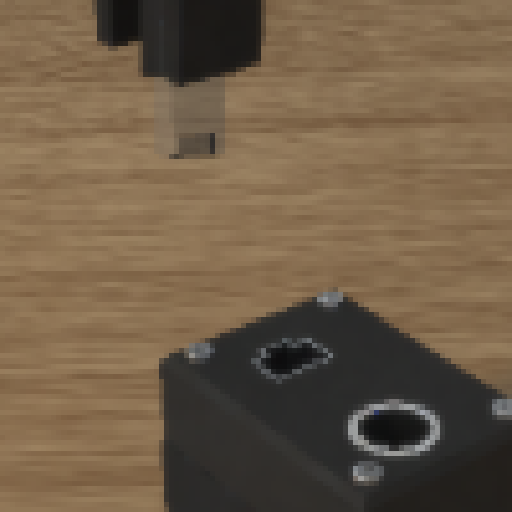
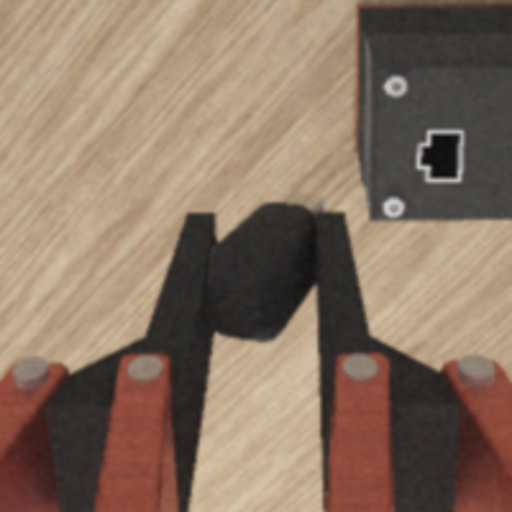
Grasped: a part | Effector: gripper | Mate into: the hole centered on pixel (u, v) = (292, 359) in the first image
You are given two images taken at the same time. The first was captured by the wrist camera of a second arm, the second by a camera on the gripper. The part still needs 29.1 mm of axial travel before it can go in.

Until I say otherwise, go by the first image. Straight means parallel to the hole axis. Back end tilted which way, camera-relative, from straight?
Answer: Away from the camera.
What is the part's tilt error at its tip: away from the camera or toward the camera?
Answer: The tip is off by 21° toward the camera.
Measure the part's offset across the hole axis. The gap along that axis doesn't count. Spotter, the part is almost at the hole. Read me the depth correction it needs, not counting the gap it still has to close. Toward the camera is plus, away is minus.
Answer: +26.6 mm
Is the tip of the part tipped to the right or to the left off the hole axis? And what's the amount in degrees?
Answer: 1° left
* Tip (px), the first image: x=189, y=155
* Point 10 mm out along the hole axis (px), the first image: x=291, y=312
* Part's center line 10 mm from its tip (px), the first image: x=188, y=101
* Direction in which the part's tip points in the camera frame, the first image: [-0.01, 0.99, 0.14]
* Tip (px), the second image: x=308, y=221
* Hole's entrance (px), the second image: x=444, y=156
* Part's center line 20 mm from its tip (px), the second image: x=277, y=255
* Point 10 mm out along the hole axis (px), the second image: x=451, y=176
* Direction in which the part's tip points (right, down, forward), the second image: [0.30, -0.10, 0.95]
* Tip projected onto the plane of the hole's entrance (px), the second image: x=306, y=156
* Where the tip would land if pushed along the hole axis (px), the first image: x=195, y=290
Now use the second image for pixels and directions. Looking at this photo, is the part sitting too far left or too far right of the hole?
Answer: It's sitting too far left.
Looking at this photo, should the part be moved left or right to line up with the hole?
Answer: It should be moved right.
